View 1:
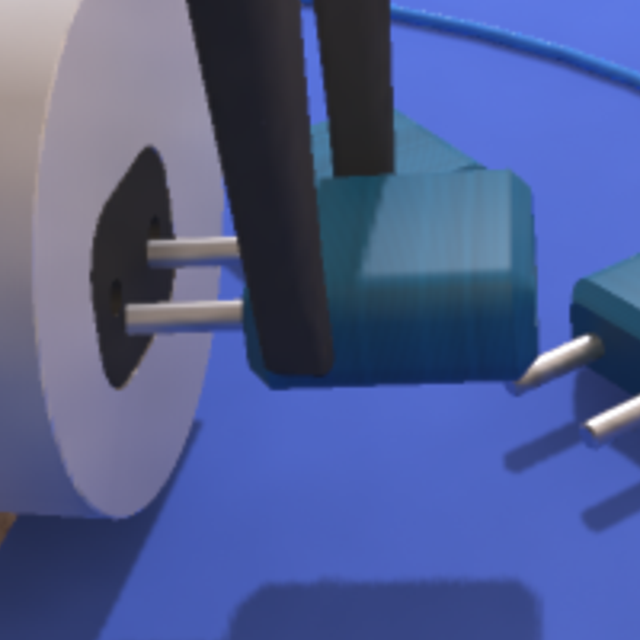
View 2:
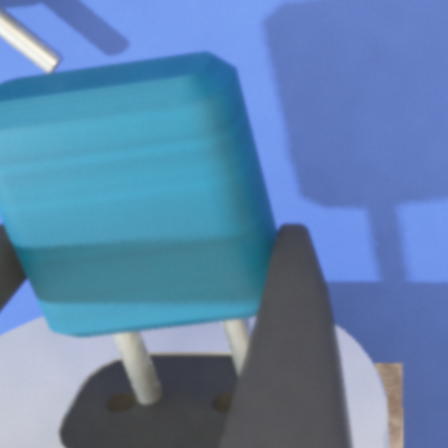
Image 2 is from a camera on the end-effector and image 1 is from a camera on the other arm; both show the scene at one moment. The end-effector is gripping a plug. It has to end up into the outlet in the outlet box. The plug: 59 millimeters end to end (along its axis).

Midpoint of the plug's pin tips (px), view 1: x=136, y=286
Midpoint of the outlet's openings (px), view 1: x=135, y=264
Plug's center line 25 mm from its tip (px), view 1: x=303, y=279
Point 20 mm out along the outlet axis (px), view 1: x=263, y=268
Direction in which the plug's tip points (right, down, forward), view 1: [-0.99, 0.07, 0.13]
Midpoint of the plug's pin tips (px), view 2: x=202, y=392
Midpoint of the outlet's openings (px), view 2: x=174, y=402
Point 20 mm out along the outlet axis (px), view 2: x=157, y=309
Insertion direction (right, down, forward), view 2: [0.00, 0.87, 0.50]
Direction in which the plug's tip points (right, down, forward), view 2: [0.14, 0.86, 0.49]
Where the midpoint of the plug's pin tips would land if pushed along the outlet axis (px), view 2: x=204, y=399
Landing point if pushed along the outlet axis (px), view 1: x=125, y=286

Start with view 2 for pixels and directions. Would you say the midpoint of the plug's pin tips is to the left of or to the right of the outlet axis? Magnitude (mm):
5.1 mm right

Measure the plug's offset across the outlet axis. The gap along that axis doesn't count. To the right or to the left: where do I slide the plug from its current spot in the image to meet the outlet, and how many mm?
To the left, 5.1 mm

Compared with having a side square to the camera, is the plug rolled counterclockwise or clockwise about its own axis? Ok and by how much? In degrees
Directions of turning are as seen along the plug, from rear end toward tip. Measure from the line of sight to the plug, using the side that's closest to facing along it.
23 degrees clockwise

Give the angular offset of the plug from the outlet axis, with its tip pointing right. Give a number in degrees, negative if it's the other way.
8

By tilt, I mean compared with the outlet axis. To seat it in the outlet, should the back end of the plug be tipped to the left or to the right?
right

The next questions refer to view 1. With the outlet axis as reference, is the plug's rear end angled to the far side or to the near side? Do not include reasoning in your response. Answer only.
Far side

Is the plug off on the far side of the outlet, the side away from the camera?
No

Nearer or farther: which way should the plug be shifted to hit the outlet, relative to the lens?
Farther
